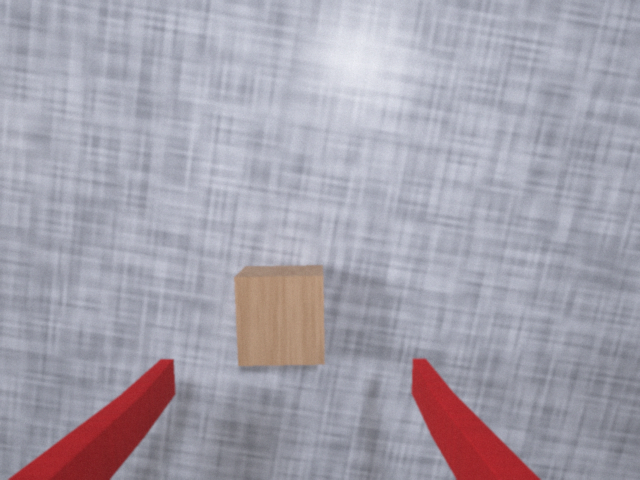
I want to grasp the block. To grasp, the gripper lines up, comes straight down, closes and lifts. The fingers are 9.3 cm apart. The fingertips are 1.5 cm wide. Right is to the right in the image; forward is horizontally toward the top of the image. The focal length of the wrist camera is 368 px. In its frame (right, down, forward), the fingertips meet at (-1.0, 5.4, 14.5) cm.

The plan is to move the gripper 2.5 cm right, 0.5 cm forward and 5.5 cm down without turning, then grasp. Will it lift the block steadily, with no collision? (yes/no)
no
